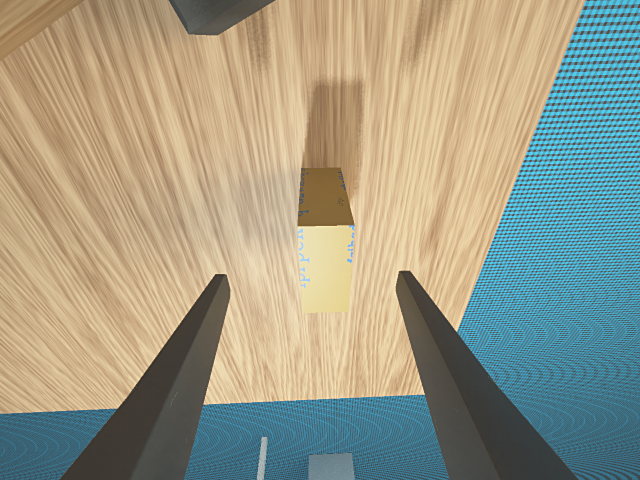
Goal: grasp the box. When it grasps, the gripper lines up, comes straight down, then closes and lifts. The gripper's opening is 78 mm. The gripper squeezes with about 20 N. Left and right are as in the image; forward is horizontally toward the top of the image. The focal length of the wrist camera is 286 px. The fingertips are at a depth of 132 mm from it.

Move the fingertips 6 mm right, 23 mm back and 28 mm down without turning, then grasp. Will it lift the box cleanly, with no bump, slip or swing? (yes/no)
no
